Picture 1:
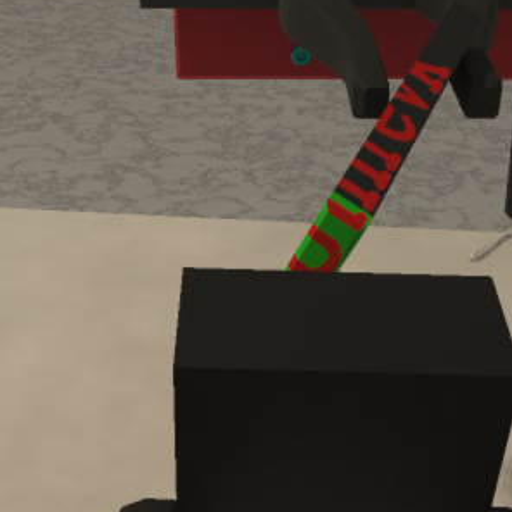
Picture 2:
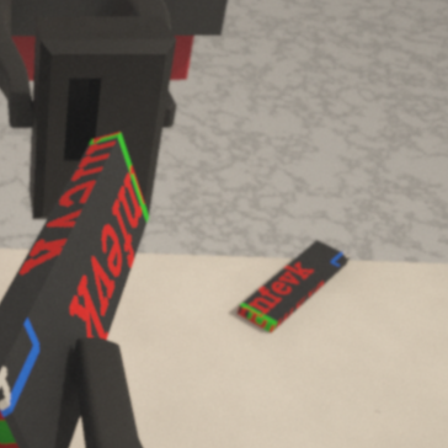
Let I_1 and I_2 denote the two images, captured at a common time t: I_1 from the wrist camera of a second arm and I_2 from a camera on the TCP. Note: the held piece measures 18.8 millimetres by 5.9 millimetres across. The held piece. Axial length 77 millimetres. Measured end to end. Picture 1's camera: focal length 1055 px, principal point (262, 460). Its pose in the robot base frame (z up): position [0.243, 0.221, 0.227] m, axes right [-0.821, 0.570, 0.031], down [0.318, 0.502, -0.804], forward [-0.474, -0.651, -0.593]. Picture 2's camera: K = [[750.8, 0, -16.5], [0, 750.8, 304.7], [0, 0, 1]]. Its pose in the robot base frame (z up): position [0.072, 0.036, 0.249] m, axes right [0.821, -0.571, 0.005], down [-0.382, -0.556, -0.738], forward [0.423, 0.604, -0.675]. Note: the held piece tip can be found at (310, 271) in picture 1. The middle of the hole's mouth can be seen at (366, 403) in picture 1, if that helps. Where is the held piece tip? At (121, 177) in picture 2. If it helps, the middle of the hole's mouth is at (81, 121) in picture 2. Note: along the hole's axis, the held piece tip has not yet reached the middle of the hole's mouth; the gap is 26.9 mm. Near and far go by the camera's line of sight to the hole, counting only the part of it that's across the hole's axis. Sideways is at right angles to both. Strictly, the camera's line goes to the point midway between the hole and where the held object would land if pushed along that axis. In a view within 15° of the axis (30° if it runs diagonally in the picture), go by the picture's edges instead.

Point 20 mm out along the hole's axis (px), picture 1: (353, 302)

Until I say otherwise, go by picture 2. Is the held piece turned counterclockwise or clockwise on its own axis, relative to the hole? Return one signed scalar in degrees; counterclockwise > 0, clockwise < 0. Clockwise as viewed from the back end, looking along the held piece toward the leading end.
24

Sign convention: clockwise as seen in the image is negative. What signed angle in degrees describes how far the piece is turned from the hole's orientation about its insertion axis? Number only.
24

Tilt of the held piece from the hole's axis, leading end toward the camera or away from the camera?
Away

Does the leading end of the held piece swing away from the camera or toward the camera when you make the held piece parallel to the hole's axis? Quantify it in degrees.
9° toward
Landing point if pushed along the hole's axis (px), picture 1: (320, 402)
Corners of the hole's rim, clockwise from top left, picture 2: (69, 78), (101, 78), (93, 161), (63, 161)
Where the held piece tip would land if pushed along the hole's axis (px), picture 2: (103, 120)
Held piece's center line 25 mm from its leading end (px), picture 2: (94, 238)

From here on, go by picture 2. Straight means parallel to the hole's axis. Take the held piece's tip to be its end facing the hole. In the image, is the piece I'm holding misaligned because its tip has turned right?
Yes
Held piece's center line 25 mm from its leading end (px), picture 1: (363, 183)

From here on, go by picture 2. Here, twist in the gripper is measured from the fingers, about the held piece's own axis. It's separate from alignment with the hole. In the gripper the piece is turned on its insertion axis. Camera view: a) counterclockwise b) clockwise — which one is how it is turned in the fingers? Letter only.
a
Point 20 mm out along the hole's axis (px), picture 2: (92, 161)
